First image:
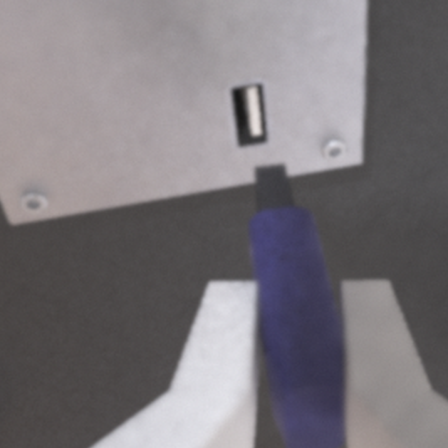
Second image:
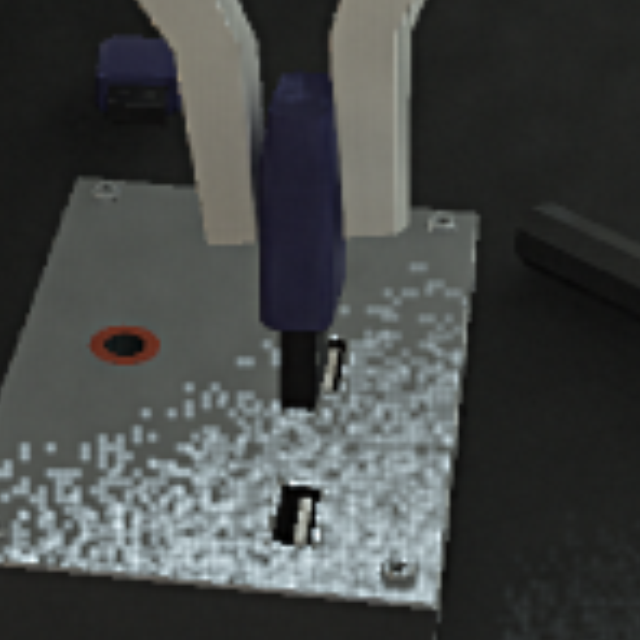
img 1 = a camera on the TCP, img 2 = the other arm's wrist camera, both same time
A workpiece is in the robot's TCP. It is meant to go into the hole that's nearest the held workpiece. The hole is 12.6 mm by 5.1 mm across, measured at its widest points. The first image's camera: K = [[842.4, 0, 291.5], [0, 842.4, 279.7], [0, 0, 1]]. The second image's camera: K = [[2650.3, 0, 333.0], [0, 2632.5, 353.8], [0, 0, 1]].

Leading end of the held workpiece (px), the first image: (271, 196)
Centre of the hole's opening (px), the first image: (249, 116)
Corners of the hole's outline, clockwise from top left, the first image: (230, 87), (262, 82), (268, 142), (237, 148)
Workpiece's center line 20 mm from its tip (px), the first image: (290, 296)
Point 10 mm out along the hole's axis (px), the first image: (260, 158)
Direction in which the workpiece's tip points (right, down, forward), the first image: [-0.14, -0.72, 0.68]
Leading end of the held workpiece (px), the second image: (303, 387)
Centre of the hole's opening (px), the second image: (296, 515)
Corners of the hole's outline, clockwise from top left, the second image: (281, 483), (321, 487), (311, 547), (270, 543)
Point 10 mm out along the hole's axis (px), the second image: (299, 452)
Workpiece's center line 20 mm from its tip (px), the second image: (303, 243)
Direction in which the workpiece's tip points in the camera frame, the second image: [-0.01, 0.88, 0.48]
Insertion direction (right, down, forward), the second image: [-0.05, 0.83, 0.56]
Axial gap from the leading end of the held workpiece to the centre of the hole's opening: 19 mm
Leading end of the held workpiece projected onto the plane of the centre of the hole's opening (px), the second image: (297, 510)
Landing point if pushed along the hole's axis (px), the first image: (249, 111)

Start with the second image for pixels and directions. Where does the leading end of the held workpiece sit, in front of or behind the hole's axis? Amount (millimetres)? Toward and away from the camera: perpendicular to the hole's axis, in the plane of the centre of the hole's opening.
Behind, 1 mm

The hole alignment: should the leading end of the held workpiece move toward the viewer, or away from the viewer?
Toward

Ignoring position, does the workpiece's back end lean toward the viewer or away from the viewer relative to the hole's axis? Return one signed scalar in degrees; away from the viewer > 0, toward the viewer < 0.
6

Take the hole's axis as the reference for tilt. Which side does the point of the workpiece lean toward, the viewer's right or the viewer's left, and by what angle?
The viewer's right, 2°

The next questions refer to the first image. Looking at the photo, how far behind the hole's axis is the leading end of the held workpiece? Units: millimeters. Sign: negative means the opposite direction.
-1

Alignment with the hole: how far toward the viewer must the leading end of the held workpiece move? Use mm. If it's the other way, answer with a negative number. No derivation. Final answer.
-1
